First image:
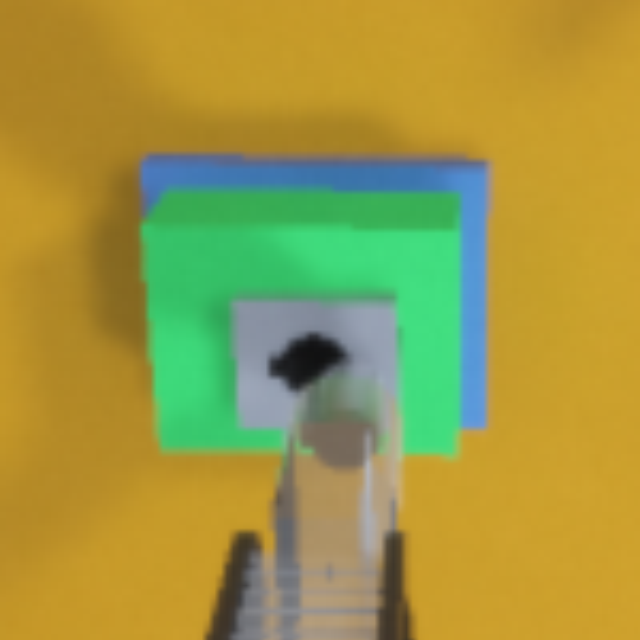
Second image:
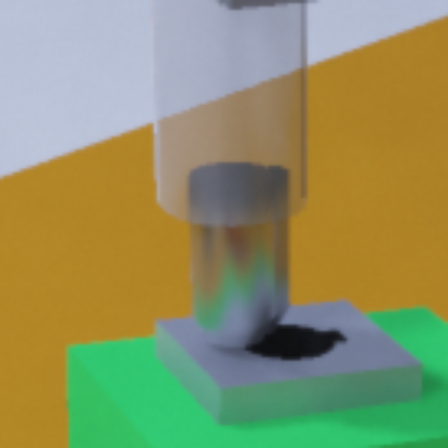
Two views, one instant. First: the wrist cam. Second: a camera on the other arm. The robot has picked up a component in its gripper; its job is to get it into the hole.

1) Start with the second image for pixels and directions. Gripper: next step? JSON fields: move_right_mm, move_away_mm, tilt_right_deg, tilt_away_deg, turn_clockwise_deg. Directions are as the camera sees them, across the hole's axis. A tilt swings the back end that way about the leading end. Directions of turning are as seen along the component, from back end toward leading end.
{"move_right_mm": 6.0, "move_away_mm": 0.4, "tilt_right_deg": 3, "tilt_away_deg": 1, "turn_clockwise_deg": 0}
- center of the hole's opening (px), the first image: (315, 367)
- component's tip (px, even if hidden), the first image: (353, 382)
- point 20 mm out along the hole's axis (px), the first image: (297, 425)
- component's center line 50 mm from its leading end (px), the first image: (330, 551)
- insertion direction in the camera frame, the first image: [0.05, -0.40, 0.91]
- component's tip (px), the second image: (234, 336)
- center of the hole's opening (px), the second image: (286, 341)
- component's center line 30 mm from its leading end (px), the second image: (229, 81)
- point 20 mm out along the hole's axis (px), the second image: (294, 175)
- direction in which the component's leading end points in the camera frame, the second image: [0.01, 0.91, 0.42]
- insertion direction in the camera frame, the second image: [-0.04, 0.91, 0.41]
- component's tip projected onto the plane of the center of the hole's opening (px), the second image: (234, 340)
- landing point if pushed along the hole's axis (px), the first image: (353, 380)
